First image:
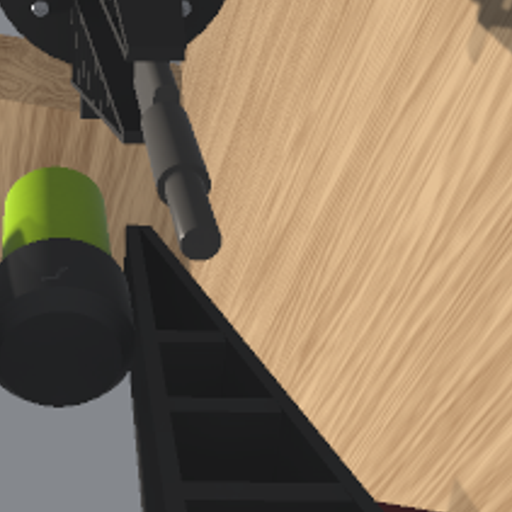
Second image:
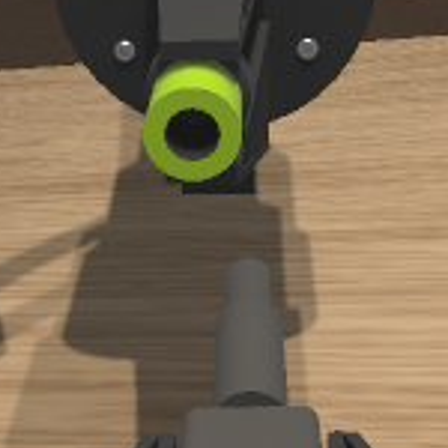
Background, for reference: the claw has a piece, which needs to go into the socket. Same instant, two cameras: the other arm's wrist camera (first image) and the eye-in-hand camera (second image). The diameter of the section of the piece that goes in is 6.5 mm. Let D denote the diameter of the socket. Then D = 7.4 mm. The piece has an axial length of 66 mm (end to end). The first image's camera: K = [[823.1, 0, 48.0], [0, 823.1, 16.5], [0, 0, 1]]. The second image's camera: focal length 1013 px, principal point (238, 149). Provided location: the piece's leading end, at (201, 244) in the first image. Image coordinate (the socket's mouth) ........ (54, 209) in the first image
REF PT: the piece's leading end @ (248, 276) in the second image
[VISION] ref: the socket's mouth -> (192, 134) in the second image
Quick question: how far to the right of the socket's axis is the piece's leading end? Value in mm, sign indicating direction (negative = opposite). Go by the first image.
20
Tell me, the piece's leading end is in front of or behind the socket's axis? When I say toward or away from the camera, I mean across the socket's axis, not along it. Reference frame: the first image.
Behind
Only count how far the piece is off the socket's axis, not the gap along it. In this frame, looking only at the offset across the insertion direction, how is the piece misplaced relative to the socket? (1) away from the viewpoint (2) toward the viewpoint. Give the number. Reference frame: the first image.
1
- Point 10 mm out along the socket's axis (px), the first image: (53, 171)
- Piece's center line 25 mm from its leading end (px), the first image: (174, 155)
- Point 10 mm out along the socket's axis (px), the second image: (189, 159)
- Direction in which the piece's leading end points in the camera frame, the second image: [0.00, -0.35, 0.94]
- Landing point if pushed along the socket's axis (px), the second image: (248, 269)
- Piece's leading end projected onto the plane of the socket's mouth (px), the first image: (203, 253)
